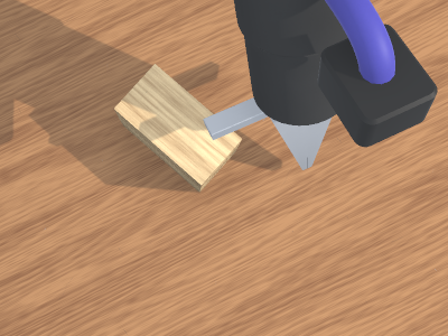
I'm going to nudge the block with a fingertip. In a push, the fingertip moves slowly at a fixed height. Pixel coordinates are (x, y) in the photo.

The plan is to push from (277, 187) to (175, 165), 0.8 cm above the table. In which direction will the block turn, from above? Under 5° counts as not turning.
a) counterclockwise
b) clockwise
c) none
b

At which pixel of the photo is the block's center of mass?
(178, 131)

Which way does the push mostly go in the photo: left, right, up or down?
left
